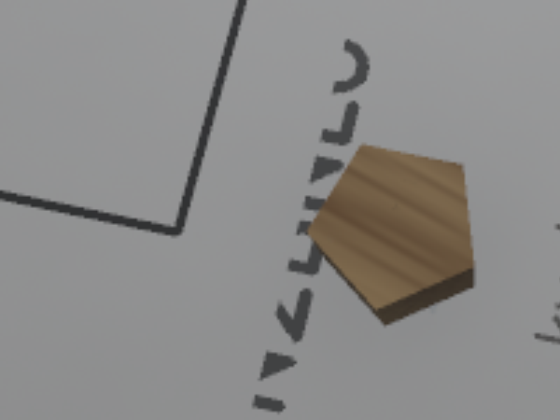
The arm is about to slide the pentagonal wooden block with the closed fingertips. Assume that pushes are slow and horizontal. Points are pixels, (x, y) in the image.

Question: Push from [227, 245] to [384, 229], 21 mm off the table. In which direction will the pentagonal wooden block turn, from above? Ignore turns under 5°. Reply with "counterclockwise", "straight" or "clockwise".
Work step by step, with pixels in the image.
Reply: In the image, it goes mostly right.
The center of mass is at [399, 235]. Projected to the push's height, it's at [397, 226].
The push's line passes through the center of mass.
Pushing right, through the center of mass, slides it with almost no turn.
Answer: straight
